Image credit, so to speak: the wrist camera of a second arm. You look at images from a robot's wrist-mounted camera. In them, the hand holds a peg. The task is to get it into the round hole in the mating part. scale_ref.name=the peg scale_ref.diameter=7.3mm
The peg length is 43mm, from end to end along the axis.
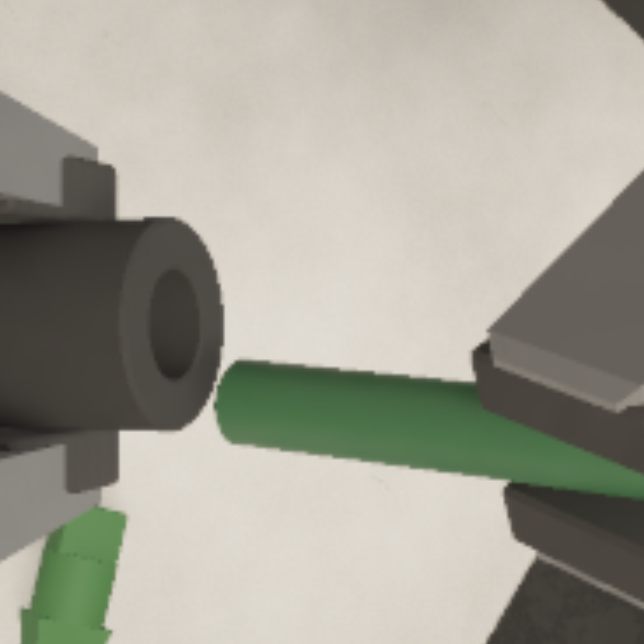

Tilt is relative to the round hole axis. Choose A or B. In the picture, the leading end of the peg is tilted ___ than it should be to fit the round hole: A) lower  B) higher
B
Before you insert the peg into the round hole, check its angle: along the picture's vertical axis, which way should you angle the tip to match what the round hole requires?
Down
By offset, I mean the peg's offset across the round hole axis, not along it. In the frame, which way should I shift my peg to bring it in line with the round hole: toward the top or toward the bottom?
top
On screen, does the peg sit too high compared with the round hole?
No
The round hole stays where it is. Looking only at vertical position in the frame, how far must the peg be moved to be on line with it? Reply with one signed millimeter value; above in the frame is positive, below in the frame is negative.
+6 mm
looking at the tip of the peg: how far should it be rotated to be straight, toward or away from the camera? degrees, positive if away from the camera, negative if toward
-6°
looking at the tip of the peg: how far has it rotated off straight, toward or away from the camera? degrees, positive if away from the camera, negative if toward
+6°
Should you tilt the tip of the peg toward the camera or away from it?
toward
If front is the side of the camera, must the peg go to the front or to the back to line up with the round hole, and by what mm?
To the front, 4 mm.
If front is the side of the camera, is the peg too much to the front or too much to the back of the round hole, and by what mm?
Too much to the back, 4 mm.
